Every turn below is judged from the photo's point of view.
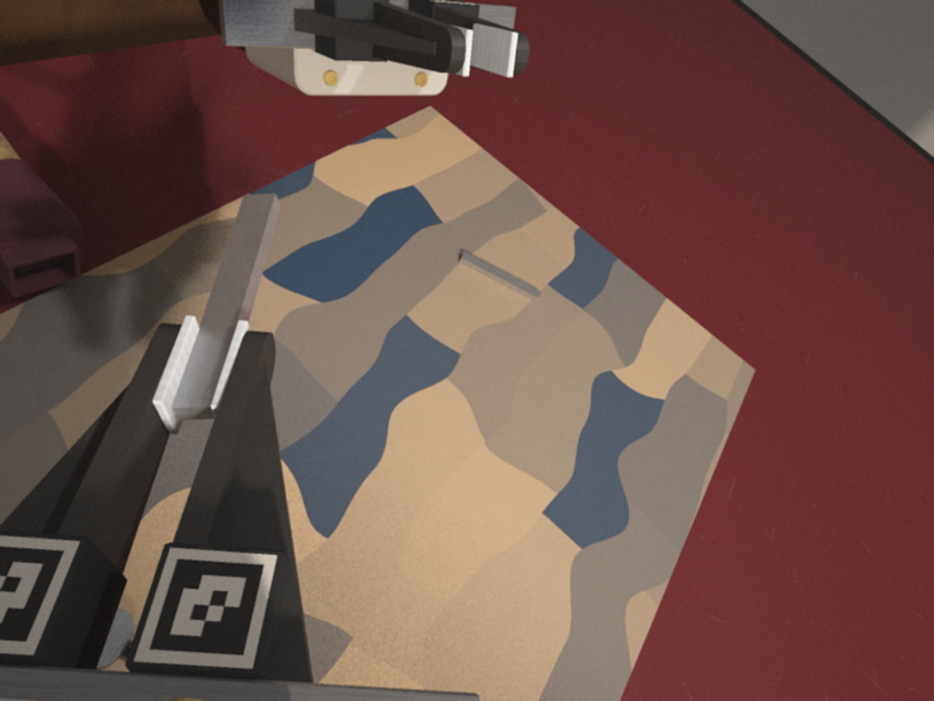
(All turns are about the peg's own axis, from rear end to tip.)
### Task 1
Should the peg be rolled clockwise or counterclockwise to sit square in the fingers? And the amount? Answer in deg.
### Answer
clockwise, 10 degrees
